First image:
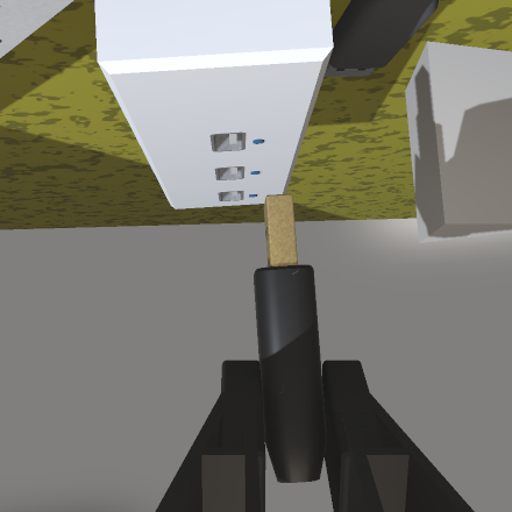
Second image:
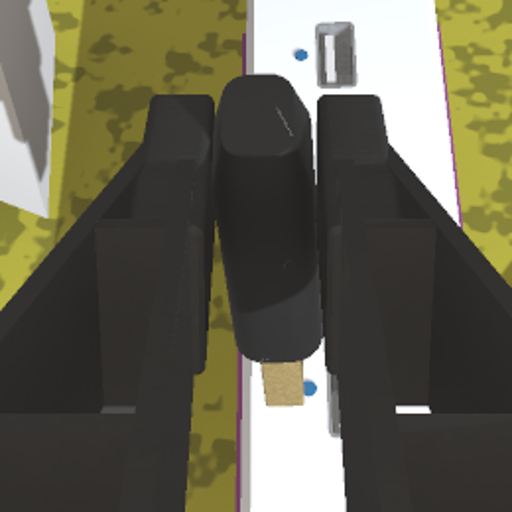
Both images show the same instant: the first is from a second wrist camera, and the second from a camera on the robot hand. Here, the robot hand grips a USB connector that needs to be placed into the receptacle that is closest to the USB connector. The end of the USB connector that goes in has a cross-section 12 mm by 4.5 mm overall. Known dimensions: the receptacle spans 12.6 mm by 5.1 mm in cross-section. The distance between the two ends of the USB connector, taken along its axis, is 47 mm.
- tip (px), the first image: (277, 200)
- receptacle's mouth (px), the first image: (228, 142)
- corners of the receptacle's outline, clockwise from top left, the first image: (213, 134), (242, 132), (242, 149), (215, 151)
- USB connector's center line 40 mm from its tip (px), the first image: (294, 436)
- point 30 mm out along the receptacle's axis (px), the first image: (239, 311)
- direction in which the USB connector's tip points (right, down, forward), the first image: [-0.06, -0.99, 0.13]
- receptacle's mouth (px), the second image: (351, 387)
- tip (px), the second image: (284, 361)
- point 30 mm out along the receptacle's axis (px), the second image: (345, 254)
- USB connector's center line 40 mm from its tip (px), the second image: (262, 157)
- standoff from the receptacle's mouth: 11.3 mm
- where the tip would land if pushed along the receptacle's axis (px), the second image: (289, 407)
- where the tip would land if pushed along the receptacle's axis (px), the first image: (273, 136)

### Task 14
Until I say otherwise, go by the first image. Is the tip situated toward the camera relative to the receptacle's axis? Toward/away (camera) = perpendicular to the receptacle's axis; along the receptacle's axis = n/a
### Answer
yes

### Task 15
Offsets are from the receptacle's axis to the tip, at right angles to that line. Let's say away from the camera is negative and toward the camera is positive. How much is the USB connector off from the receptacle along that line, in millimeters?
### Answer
+2.2 mm
